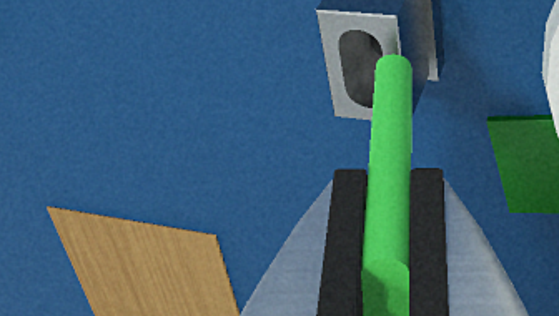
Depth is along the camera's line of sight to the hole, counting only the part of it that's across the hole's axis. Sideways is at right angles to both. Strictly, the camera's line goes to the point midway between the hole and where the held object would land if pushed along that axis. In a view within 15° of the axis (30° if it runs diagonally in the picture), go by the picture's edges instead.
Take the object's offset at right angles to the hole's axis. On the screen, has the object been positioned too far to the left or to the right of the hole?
It has been positioned too far to the right.

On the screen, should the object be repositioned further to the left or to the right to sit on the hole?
It should be repositioned further to the left.

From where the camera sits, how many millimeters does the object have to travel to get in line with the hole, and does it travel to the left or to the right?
7.5 mm, to the left

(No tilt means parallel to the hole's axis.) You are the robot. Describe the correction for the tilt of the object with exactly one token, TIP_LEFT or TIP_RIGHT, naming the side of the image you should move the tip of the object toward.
TIP_RIGHT

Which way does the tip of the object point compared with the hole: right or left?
Left

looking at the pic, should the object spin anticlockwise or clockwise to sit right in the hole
anticlockwise
